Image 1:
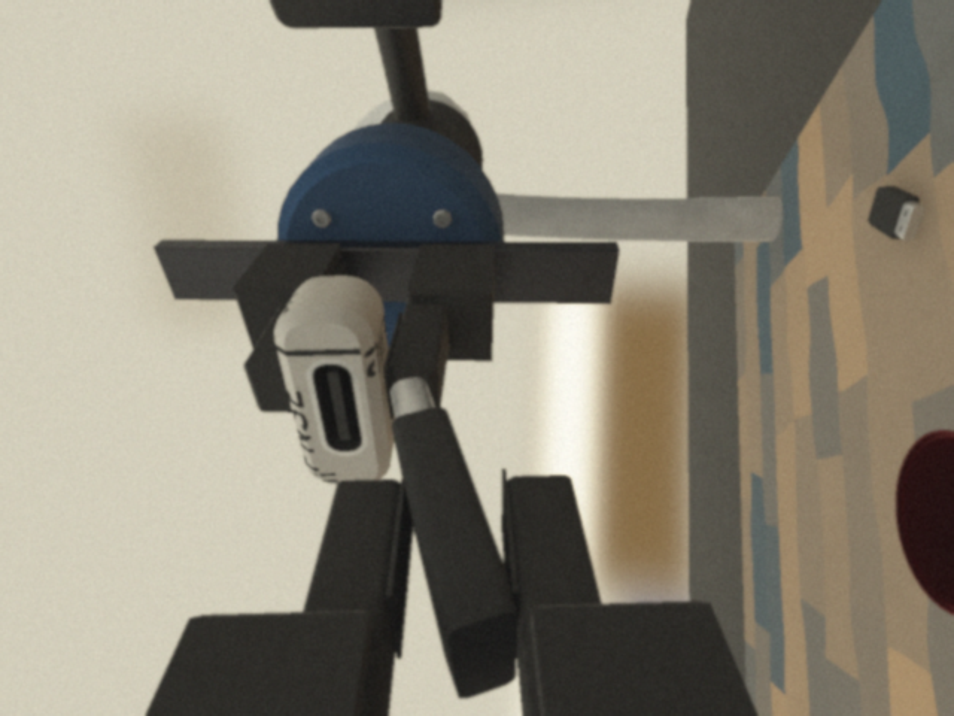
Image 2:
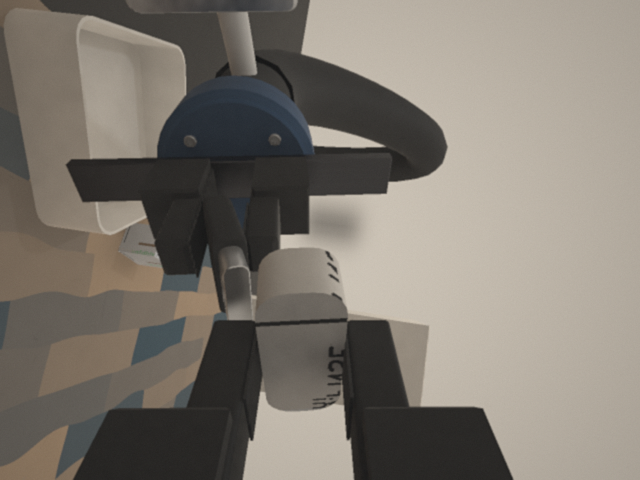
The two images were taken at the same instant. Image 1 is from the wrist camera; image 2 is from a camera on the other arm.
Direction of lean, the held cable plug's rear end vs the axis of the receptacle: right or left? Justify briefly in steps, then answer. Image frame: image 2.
Tip at [238, 299]
30 mm back along its center line: [224, 245]
If it were straight, that would be at [247, 232]
The difference has a component of 23.2 px left
At about 3.09 px/mm, that's 23.2 / 3.09 = 7.5 mm
Its rear end leans asin(7.5 / 30) = 14° that way, so its tip points right
Final answer: Left

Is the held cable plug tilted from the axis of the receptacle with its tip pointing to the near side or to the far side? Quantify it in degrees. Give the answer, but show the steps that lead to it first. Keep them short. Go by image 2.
Tip at [238, 299]
30 mm back along its center line: [224, 245]
If it were straight, that would be at [247, 232]
The difference has a component of 12.0 px to the far side
At about 2.41 px/mm, that's 12.0 / 2.41 = 5.0 mm
Its rear end leans asin(5.0 / 30) = 10° that way, so its tip points to the near side
Final answer: Near side, 10 degrees

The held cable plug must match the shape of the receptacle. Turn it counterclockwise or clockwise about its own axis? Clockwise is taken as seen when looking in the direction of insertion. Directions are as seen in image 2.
Clockwise

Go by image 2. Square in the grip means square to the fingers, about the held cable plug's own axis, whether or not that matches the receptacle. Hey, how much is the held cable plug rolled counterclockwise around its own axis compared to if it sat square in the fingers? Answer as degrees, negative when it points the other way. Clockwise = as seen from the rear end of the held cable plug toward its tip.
2

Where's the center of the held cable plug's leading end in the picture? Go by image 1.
[413, 417]

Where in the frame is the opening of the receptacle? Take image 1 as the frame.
[338, 410]

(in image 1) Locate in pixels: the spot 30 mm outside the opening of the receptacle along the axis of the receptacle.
[299, 529]

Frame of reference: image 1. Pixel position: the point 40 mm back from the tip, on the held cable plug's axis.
[472, 617]

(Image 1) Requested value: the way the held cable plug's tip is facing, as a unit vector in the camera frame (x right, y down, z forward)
[-0.29, -0.62, 0.73]

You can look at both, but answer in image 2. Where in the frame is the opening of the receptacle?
[297, 307]

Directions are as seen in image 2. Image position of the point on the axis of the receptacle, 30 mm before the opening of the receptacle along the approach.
[294, 237]

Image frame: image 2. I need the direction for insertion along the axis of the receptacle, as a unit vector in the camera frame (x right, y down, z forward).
[0.07, 0.62, -0.78]

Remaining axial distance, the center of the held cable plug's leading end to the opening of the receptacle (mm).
3.4 mm

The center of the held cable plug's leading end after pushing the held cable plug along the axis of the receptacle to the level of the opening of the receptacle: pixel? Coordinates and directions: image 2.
[237, 309]

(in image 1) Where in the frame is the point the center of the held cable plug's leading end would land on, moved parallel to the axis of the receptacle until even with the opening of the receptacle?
[414, 407]

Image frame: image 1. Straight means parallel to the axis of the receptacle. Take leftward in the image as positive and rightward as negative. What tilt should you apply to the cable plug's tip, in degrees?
-17°

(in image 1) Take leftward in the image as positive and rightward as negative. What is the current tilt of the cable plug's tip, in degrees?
17°
